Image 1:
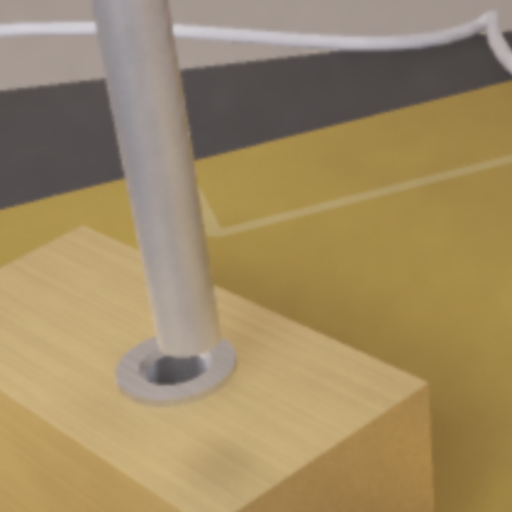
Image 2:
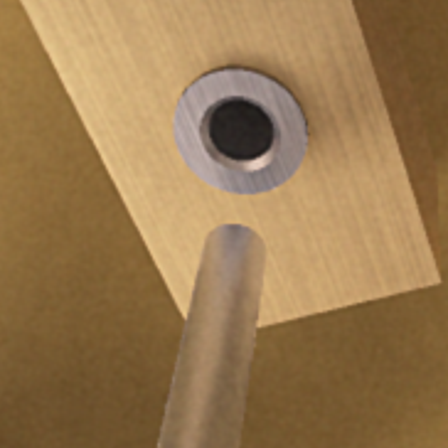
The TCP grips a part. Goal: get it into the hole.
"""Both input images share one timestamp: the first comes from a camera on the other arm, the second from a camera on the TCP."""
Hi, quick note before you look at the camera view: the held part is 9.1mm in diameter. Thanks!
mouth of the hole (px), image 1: [175, 363]
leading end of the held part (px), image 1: [189, 339]
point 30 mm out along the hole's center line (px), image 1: [139, 184]
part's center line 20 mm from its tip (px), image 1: [166, 209]
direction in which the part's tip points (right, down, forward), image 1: [0.17, 0.77, 0.62]
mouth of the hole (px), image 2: [240, 134]
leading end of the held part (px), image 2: [235, 251]
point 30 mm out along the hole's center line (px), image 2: [214, 250]
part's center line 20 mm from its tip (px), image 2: [219, 335]
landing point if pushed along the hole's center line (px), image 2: [243, 211]
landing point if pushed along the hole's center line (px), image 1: [201, 403]
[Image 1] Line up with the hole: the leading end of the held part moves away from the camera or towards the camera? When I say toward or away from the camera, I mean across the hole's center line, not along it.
away
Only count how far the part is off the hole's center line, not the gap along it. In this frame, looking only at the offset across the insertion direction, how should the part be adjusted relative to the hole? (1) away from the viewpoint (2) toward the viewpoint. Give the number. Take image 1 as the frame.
1
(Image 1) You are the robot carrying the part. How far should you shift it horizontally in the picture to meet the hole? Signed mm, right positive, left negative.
-2.8 mm
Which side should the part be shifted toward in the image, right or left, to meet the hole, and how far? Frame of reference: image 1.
Left, 2.8 mm
